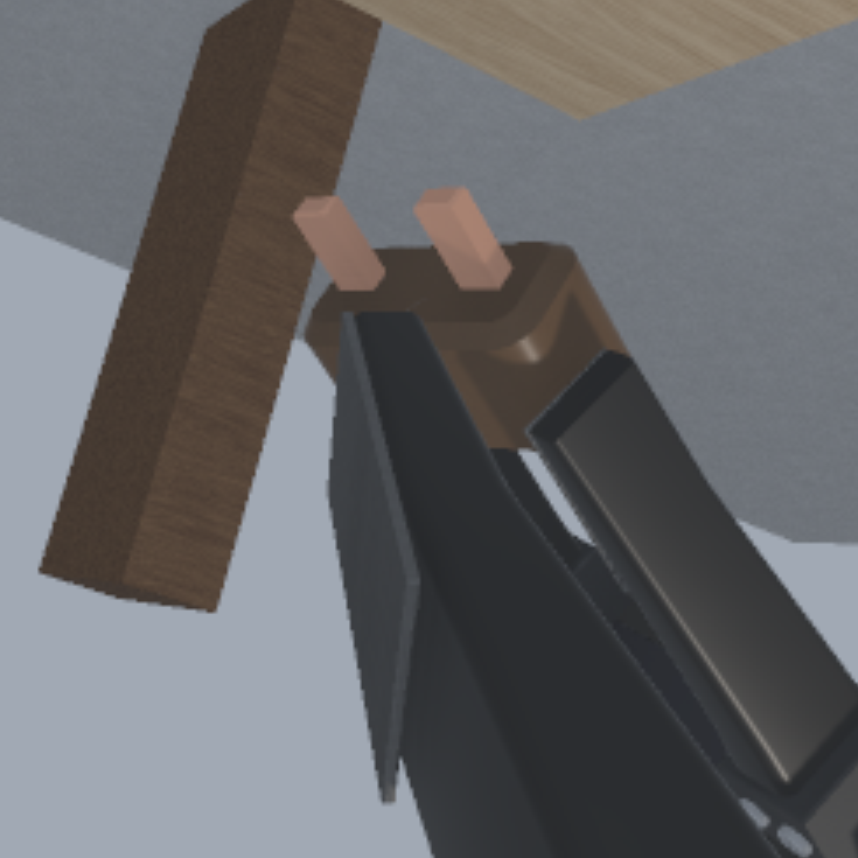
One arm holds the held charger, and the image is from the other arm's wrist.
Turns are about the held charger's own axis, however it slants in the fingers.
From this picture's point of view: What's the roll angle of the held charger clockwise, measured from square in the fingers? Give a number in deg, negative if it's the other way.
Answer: -18.8

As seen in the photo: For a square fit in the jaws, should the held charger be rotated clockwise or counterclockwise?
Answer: clockwise
